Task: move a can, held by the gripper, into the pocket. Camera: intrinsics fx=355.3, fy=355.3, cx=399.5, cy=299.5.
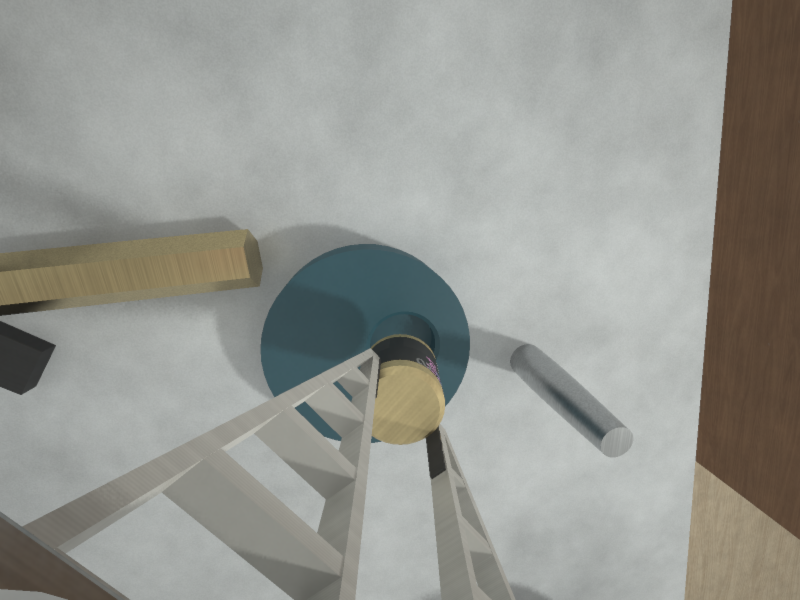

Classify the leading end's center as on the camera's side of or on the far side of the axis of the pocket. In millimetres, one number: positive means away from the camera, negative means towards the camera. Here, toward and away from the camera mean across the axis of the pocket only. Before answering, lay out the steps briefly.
Leading end at (400, 366), pocket at (403, 347)
Gap along the axis ≈ 22.0 mm
Pushed straight in, it lands at (394, 346)
Its miss has a component of 3.7 px towards the camera
Scale that way ≈ 1.89 px/mm
Offset = 3.7 / 1.89 = 2.0 mm
Final answer: -2.0
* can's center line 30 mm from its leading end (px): (400, 405)
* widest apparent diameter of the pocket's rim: 66 px
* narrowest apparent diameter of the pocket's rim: 61 px
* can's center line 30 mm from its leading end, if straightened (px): (411, 404)
